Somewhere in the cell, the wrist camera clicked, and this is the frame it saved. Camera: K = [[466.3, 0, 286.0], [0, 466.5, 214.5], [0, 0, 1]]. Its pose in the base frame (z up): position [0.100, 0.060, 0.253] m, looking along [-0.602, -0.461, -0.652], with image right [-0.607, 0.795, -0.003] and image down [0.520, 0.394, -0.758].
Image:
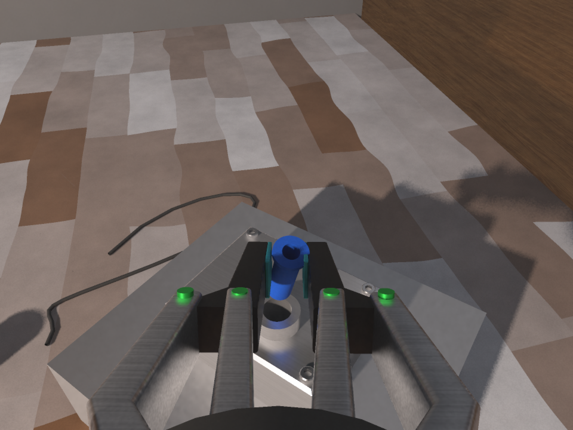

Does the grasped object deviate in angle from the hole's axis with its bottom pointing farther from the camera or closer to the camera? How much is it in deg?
15.1° farther
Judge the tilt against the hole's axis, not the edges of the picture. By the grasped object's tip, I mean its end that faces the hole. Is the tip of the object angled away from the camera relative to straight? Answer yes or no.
yes
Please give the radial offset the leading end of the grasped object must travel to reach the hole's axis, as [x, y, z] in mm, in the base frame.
[4.9, 2.5, 0.0]
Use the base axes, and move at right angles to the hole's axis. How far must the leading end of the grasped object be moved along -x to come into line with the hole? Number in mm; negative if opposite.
-4.9
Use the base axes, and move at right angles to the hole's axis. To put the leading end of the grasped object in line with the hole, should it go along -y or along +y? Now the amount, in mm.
2.5 mm +y
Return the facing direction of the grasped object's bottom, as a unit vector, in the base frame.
[-0.11, -0.27, -0.96]
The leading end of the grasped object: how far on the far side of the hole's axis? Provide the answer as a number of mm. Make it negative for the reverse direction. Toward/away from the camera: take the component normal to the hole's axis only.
+5.4
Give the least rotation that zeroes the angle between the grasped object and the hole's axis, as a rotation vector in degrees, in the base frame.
[16, -6, 0]
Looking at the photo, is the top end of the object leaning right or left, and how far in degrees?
Right, 8.3°
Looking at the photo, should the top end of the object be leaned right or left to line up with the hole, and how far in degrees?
Left, 8.3°
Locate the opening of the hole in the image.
(277, 309)
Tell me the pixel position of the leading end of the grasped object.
(279, 289)
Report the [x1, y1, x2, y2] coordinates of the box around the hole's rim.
[262, 298, 291, 321]
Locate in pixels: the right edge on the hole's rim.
(291, 309)
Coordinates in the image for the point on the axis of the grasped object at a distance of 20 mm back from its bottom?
(286, 266)
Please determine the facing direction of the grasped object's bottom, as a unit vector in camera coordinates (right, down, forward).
[-0.15, 0.56, 0.82]
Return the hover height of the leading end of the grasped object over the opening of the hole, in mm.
6.8
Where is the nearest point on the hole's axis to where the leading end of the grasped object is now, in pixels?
(276, 299)
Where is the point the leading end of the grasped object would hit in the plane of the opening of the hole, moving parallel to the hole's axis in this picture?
(279, 299)
